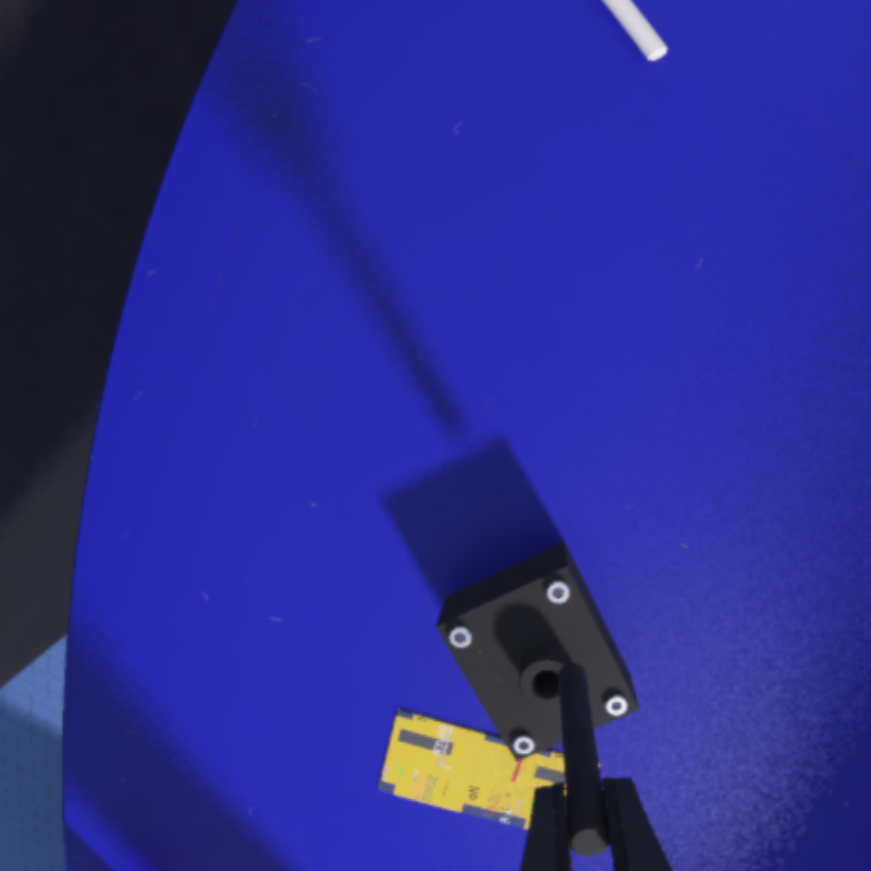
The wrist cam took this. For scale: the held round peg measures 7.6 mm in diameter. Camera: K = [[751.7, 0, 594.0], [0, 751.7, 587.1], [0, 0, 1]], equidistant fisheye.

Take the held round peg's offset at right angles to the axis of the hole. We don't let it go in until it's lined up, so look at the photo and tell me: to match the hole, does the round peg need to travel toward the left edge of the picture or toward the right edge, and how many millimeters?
Toward the left edge, 7 mm

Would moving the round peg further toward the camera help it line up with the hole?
No

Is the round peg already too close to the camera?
Yes

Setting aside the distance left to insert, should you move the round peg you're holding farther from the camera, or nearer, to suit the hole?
Farther
